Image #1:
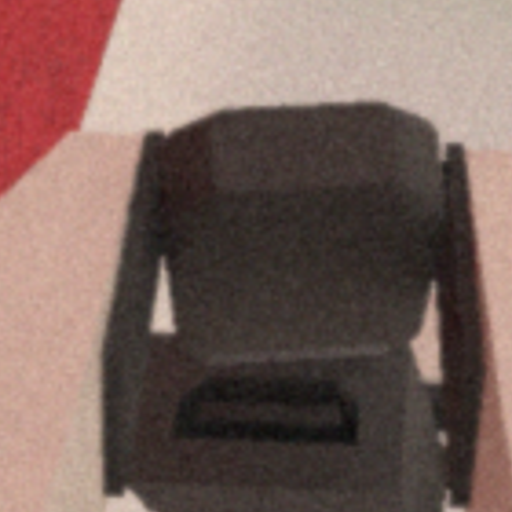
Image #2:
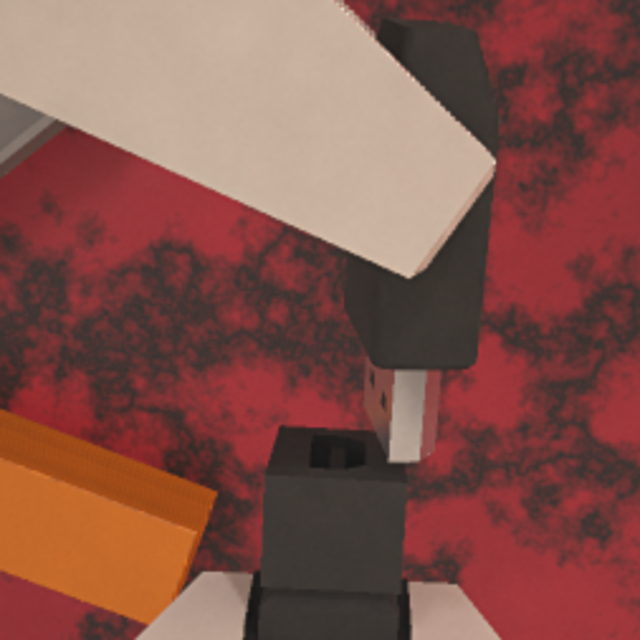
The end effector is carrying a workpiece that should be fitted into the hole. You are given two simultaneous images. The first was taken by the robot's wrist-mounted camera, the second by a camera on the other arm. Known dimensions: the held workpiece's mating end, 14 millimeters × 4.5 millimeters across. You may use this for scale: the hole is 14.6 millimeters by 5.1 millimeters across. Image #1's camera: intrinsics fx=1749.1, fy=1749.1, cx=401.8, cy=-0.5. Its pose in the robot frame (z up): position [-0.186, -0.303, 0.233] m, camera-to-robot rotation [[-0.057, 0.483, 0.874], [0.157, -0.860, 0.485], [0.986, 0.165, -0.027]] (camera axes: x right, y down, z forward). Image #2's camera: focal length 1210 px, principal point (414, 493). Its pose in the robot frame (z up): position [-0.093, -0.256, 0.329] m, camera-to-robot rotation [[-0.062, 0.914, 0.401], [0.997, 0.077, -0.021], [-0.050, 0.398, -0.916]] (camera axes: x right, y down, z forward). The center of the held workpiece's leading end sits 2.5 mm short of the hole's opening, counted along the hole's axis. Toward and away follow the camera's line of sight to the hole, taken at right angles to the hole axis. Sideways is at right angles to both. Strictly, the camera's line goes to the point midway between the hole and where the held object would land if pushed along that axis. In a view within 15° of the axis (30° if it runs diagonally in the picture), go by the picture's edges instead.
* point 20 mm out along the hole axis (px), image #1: (217, 321)
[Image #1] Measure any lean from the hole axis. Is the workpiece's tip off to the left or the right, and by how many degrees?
The left, 8°
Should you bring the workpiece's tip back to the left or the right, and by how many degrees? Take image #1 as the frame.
The right, 8°
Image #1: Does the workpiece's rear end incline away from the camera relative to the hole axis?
no
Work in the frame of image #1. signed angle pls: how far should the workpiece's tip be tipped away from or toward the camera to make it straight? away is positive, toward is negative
-6°
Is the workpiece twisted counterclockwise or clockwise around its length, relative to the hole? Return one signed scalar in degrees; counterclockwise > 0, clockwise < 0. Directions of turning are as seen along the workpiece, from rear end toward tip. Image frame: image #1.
9
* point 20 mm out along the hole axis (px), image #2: (350, 233)
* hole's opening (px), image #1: (267, 409)
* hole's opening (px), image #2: (338, 451)
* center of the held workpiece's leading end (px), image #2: (399, 433)
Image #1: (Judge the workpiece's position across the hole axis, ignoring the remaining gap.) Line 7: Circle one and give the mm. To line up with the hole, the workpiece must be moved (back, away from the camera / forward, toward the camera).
Forward, toward the camera, 3.6 mm
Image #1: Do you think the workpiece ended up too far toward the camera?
No
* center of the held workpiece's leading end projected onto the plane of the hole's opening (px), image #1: (300, 342)
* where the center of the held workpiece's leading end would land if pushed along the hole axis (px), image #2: (397, 459)
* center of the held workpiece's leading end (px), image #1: (295, 332)
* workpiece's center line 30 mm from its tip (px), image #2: (423, 91)
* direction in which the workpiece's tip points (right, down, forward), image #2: [-0.07, 0.91, 0.41]
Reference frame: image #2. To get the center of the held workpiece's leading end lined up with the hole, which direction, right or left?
left
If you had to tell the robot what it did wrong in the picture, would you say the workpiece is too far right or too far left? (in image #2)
I'd say it's too far right.
